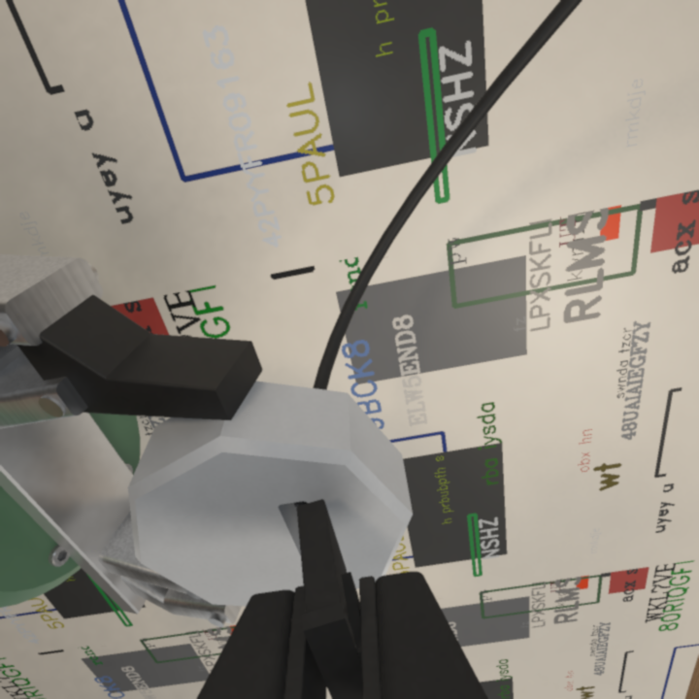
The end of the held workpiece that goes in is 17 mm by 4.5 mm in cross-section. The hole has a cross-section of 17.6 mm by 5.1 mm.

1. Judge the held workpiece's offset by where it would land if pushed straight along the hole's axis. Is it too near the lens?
Yes

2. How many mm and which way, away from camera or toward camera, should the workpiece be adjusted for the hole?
5.7 mm away from the camera.

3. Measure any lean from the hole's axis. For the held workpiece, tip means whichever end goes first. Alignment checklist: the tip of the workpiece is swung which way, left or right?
left

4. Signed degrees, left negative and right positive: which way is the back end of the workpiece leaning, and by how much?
+7°

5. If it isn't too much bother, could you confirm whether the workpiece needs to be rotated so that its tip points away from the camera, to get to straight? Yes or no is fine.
No

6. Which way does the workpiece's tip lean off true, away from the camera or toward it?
Away

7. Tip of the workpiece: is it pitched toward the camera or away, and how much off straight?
Away, 10°

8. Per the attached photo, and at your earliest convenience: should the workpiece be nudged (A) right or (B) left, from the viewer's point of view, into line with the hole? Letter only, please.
B

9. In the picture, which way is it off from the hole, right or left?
right

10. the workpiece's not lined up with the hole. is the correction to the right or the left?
to the left
